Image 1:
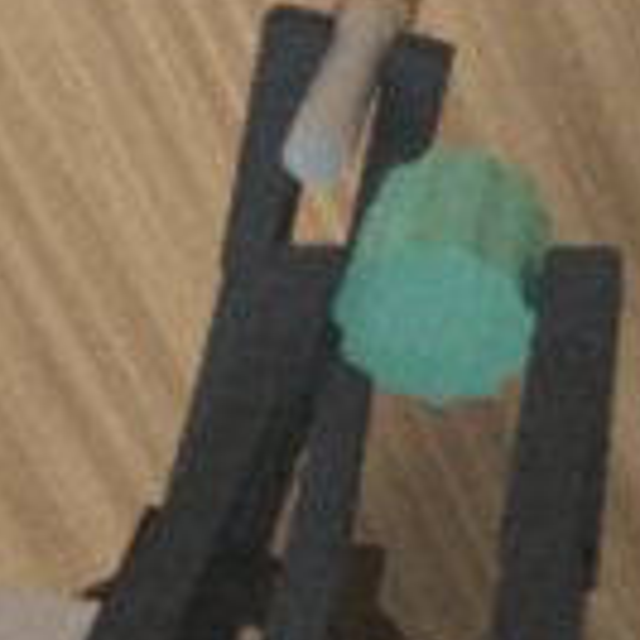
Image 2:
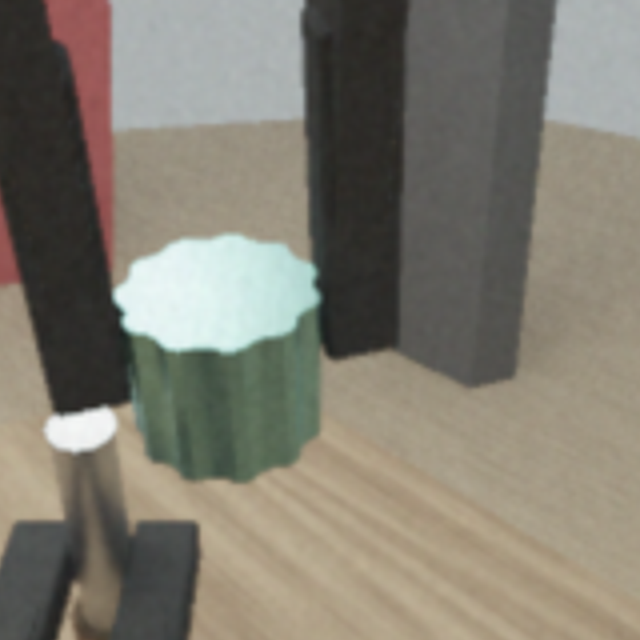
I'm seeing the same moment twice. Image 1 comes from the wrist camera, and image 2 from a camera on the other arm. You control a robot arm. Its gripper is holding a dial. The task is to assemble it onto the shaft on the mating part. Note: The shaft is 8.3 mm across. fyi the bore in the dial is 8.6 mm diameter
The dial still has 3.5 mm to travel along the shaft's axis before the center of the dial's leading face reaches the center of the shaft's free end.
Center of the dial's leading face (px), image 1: (461, 225)
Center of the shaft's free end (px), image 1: (317, 157)
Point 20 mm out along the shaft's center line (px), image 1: (275, 262)
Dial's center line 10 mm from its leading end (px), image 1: (448, 276)
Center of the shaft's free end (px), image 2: (80, 426)
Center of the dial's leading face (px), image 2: (230, 419)
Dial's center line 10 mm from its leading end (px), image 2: (224, 353)
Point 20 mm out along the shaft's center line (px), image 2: (57, 294)
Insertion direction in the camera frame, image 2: [0.00, 0.80, 0.60]
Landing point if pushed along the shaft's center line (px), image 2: (231, 440)
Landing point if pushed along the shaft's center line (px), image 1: (464, 208)
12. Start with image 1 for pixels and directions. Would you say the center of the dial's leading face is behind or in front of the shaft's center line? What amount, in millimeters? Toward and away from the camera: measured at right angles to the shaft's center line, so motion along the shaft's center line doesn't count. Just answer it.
1.6 mm behind
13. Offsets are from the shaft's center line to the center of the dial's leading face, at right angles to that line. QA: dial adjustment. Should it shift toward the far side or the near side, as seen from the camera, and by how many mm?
Near side, 1.6 mm
